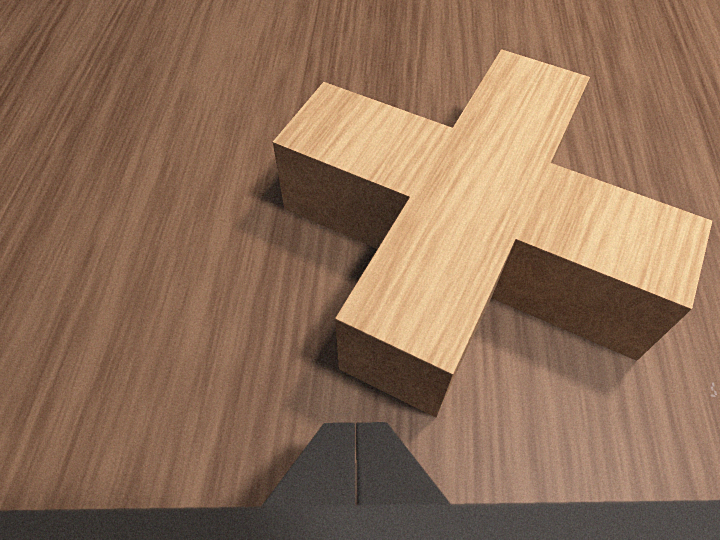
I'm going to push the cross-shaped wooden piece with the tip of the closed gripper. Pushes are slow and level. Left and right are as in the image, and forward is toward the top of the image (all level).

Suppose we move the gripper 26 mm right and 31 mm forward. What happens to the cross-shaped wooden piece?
It slides, and turns counterclockwise by about 10° (seen from above).
